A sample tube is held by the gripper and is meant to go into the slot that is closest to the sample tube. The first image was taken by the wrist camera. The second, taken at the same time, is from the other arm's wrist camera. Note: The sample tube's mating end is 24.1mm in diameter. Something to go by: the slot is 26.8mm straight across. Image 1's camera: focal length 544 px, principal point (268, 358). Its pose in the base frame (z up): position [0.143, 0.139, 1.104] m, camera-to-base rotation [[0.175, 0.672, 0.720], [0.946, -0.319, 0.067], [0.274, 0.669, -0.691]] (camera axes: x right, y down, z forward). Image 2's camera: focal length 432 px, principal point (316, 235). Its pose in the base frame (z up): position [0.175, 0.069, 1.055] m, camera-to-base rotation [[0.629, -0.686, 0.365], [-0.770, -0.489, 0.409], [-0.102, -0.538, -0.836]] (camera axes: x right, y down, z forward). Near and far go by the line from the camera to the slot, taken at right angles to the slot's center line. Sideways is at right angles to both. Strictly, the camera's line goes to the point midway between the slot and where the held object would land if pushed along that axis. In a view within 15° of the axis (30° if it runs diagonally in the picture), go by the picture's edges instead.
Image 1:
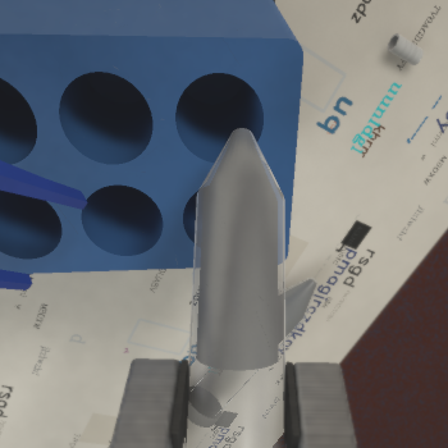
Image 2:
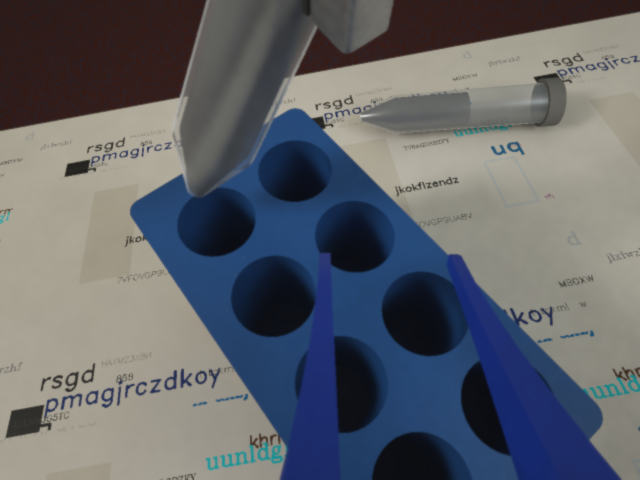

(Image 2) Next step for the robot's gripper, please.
Tilt the sample tube's tail end 30° to the left, pivoting on its leading end. Move the sample tube 2 mm to the right and 5 mm toward the viewer. Then push it straight in.
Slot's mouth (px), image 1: (220, 120)
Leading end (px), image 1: (242, 135)
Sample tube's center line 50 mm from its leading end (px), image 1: (238, 296)
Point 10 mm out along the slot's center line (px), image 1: (222, 133)
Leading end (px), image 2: (196, 190)
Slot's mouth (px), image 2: (216, 220)
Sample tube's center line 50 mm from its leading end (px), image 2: (248, 53)
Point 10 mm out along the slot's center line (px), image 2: (209, 206)
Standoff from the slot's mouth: 13 mm
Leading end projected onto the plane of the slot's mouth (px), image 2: (206, 210)
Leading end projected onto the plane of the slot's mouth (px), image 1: (238, 118)
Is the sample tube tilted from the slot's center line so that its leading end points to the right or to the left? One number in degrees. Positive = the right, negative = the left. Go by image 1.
10
